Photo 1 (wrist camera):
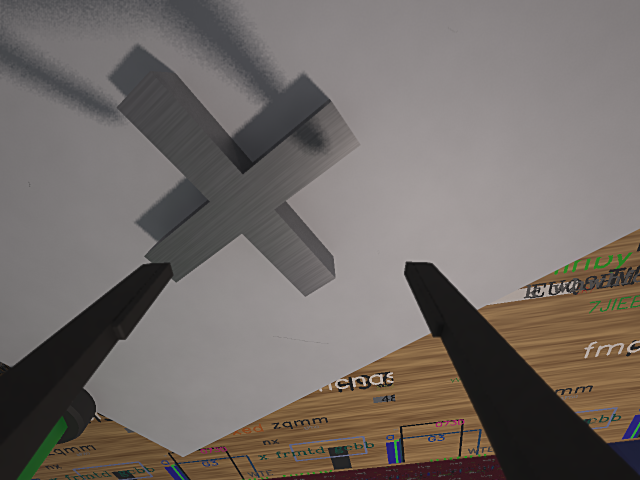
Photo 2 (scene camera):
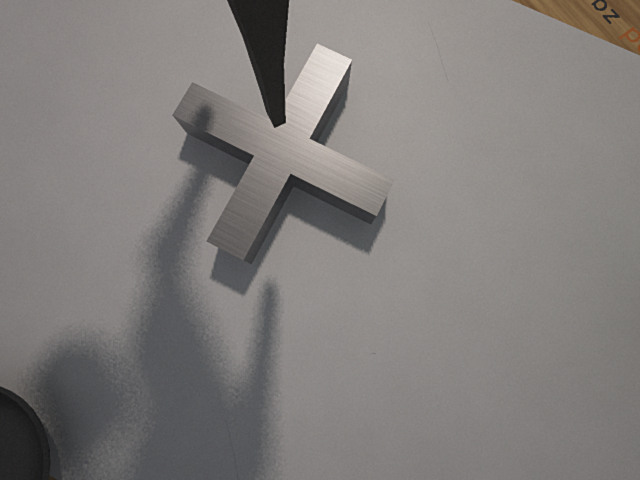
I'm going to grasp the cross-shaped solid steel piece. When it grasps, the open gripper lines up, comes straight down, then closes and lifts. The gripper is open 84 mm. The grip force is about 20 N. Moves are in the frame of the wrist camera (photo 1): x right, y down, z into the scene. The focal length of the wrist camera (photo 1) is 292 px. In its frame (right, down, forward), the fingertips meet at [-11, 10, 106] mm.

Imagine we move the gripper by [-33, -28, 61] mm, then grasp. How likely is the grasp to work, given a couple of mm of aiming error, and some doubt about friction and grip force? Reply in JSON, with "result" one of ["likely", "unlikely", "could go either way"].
{"result": "could go either way"}
